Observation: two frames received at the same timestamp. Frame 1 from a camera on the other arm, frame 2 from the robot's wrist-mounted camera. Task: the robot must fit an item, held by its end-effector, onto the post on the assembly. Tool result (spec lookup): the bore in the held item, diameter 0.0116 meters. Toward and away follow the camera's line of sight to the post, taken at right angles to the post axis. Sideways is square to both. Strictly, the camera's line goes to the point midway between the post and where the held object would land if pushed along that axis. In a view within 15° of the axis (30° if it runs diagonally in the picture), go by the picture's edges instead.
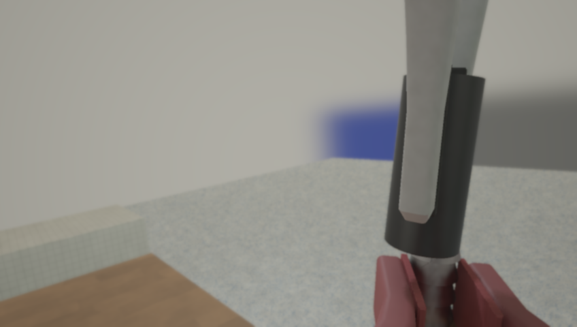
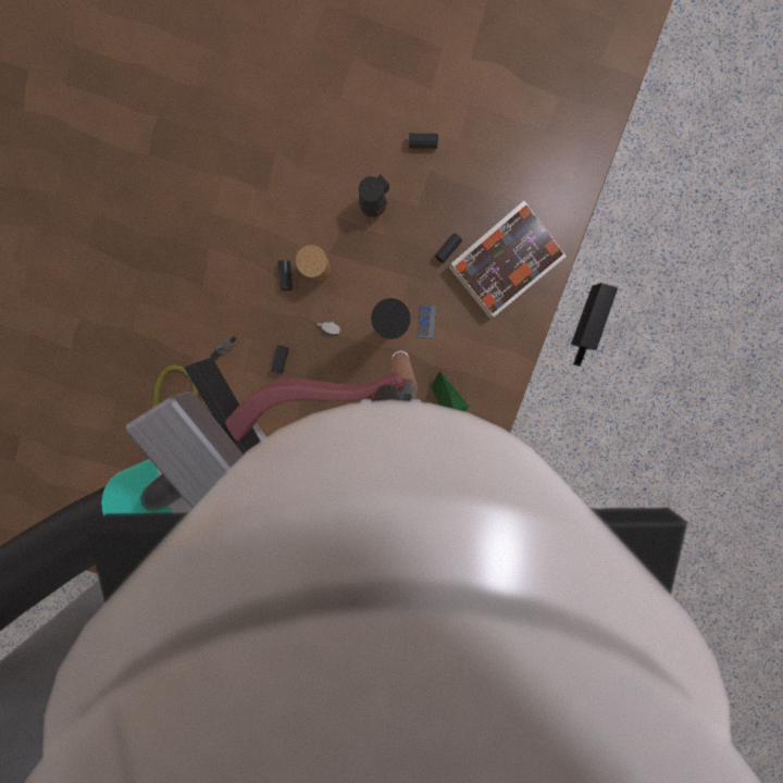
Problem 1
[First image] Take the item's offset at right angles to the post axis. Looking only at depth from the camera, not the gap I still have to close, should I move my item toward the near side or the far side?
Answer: Toward the far side.

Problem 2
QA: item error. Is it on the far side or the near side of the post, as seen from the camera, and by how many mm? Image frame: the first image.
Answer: Near side, 10 mm

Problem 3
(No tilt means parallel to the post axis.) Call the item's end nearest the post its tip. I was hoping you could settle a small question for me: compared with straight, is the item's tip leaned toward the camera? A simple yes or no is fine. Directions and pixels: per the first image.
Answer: Yes

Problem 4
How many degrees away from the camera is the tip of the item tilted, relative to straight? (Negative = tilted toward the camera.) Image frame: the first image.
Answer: -5°
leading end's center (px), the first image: (420, 244)
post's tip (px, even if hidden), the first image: (435, 232)
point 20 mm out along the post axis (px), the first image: (445, 141)
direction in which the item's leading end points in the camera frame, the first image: [-0.08, 0.99, 0.15]
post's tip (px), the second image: (406, 397)
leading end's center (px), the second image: (387, 396)
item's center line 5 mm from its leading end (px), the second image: (388, 399)
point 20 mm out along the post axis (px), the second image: (408, 409)
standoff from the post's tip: 1 mm
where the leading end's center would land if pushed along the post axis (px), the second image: (387, 396)
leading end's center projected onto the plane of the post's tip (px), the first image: (420, 248)

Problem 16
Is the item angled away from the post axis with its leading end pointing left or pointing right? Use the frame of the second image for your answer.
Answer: left

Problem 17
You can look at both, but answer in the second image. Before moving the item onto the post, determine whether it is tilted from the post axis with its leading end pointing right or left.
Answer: left
